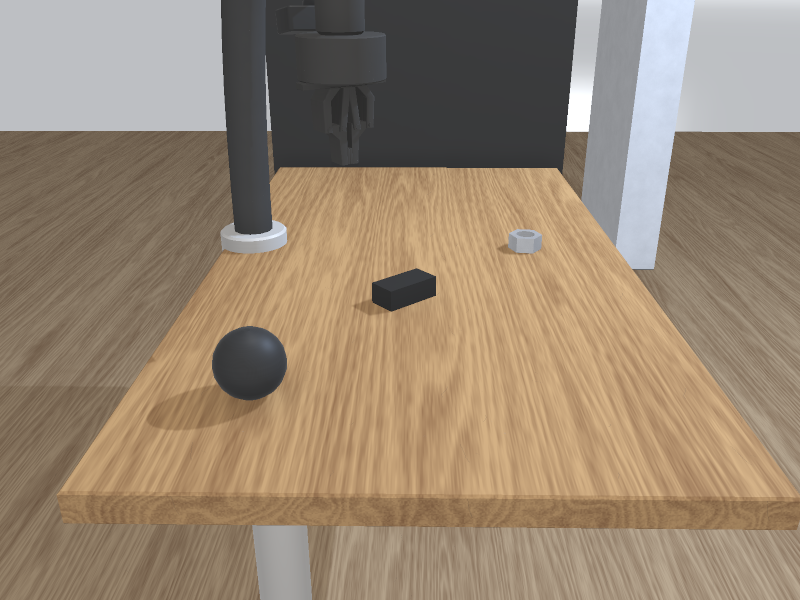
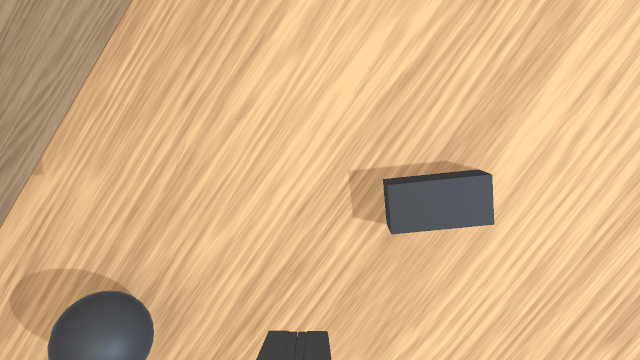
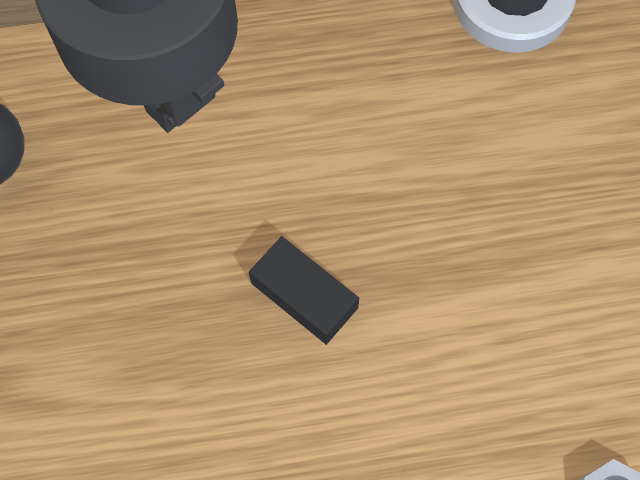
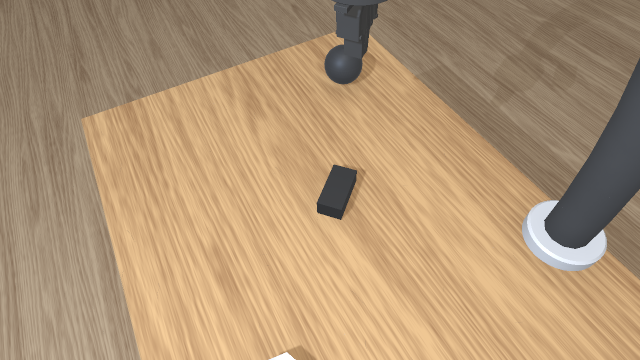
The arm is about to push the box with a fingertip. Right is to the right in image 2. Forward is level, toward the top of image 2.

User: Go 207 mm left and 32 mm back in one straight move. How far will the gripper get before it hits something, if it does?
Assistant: All the way
